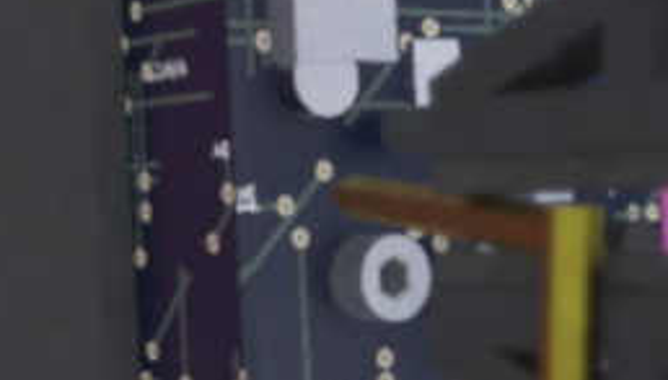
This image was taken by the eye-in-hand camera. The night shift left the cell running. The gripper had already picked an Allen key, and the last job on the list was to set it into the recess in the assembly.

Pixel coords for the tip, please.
(351, 195)
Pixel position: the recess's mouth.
(396, 277)
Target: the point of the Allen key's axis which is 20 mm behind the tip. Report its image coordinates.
(437, 211)
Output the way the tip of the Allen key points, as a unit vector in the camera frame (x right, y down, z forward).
[-0.32, -0.05, 0.95]
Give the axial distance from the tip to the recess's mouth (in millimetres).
15.6
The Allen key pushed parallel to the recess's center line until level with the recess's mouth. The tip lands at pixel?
(239, 199)
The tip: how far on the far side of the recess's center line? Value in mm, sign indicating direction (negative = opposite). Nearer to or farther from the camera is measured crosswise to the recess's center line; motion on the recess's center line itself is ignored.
-16.5
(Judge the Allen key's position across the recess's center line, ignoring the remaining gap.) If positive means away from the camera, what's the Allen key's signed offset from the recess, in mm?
-16.5 mm
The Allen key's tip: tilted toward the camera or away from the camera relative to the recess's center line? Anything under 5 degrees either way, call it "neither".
away
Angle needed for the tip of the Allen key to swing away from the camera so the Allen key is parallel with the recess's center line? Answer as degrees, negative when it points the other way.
-20
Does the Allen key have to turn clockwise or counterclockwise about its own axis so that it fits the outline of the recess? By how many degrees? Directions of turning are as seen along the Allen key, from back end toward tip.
3 degrees counterclockwise
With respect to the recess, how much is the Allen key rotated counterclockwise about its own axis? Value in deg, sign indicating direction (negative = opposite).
-3
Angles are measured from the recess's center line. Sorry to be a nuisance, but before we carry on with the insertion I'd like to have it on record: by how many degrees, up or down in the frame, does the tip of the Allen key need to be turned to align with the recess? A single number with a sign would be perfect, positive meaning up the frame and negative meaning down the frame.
-4°
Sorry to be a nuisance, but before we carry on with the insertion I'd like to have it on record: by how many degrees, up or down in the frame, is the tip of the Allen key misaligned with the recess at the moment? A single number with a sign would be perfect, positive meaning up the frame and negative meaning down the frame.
+4°
